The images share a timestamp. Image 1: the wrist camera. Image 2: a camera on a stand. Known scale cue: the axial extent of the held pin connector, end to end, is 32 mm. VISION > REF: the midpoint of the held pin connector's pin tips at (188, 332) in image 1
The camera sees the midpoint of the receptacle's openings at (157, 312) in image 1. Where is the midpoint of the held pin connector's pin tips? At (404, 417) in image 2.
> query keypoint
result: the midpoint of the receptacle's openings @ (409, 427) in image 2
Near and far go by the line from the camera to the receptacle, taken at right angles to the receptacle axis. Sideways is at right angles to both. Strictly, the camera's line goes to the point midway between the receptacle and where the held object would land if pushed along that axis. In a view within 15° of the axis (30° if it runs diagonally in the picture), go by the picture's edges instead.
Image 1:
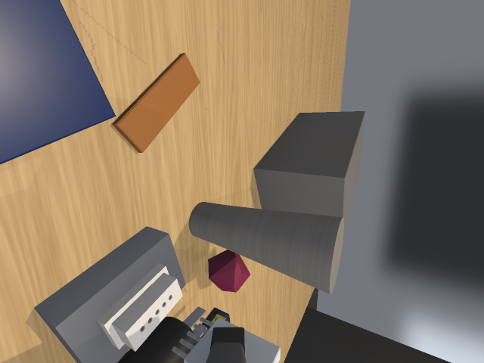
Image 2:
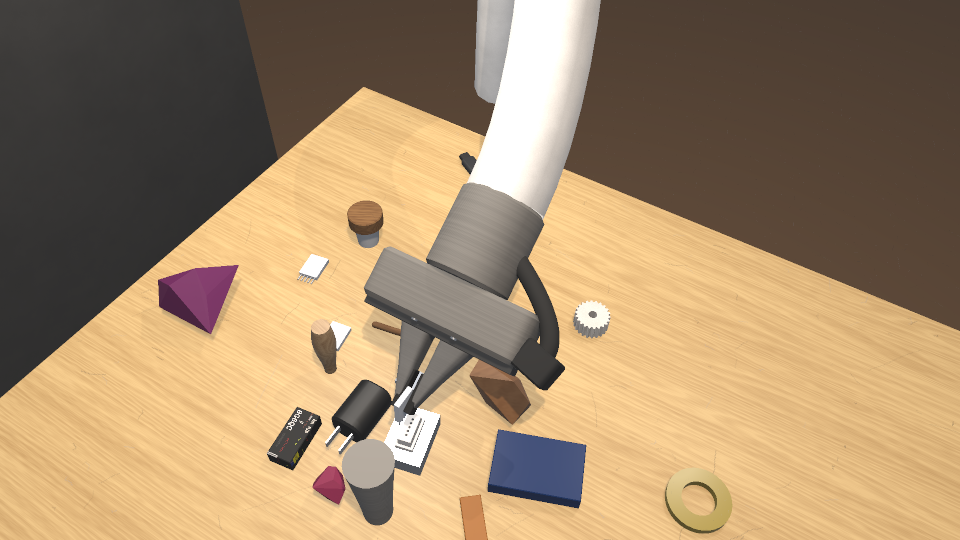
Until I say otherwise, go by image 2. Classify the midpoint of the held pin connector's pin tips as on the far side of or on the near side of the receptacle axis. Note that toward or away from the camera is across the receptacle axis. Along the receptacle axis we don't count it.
far side
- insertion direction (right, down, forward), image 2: [-0.03, 0.64, 0.77]
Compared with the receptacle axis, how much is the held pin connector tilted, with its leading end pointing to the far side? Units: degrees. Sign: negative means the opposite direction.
1
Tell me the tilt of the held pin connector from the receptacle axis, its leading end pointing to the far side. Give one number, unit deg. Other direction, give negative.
1
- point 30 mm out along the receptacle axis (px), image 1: (220, 349)
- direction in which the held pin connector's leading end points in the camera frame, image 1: [-0.86, -0.10, 0.51]
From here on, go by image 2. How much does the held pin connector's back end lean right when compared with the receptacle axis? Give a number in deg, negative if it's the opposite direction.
1
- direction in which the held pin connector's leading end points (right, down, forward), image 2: [-0.05, 0.63, 0.78]
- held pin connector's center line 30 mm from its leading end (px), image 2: (403, 397)
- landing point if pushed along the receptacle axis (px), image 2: (405, 426)
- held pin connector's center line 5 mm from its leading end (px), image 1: (198, 338)
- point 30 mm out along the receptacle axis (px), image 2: (407, 408)
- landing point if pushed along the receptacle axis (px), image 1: (160, 316)
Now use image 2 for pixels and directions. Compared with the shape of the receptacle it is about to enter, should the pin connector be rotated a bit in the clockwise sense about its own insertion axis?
No
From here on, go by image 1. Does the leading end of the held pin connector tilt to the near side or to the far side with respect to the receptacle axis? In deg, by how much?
far side, 1 deg
